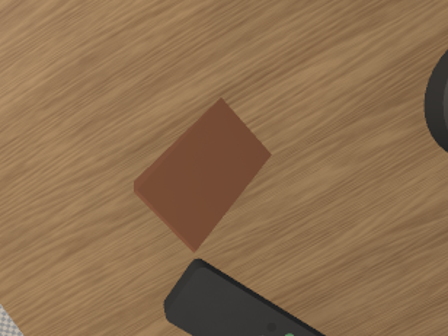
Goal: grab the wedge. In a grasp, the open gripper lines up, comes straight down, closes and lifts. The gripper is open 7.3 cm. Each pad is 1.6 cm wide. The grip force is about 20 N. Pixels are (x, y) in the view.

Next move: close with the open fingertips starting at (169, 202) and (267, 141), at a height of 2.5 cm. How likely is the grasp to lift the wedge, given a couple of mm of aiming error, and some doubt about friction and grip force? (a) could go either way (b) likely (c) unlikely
c
